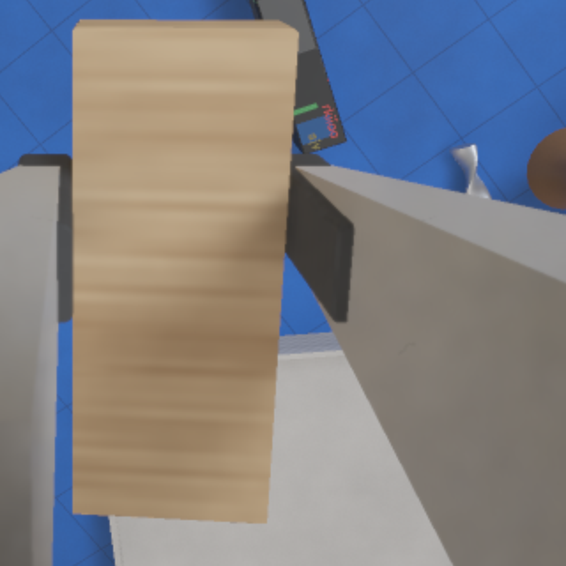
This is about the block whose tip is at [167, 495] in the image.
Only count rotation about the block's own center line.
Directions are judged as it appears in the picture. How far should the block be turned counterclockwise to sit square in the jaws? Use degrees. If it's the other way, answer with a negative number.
4.2
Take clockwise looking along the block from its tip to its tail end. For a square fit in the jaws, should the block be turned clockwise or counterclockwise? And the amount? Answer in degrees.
clockwise, 4.2°
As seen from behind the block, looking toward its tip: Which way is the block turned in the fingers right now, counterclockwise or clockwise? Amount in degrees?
clockwise, 4.2°
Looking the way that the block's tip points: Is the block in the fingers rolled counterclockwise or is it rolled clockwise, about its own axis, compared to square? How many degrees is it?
clockwise, 4.2°
